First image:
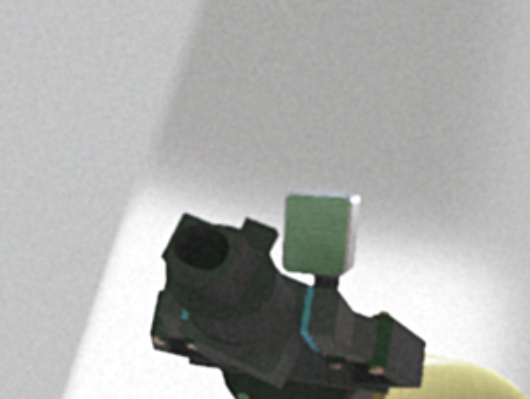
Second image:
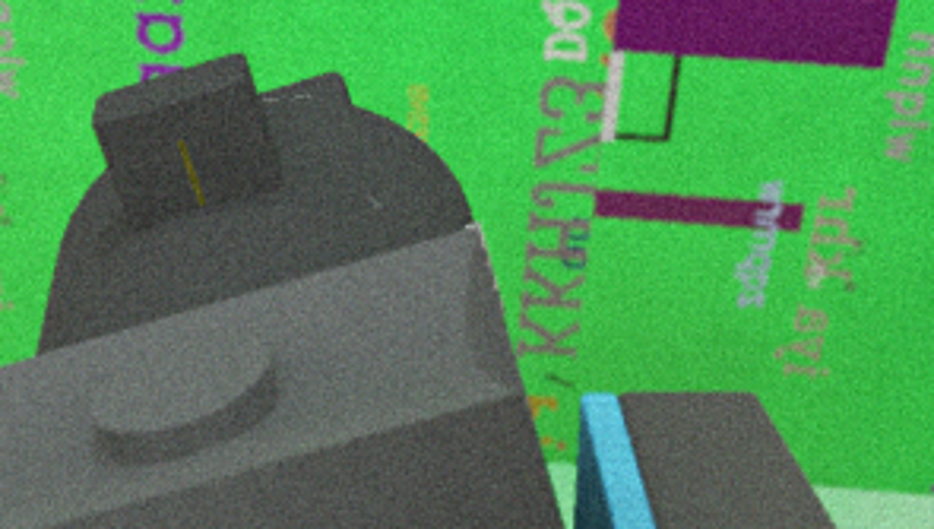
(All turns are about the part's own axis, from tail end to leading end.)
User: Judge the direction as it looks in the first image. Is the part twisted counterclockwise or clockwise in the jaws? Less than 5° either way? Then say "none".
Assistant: Clockwise
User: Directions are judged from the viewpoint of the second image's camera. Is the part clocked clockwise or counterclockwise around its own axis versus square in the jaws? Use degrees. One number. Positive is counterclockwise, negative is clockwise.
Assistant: 16.9
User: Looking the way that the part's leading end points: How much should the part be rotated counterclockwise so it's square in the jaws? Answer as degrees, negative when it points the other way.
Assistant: -16.9
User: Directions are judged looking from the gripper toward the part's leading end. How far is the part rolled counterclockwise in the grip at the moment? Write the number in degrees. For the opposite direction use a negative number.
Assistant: 16.9
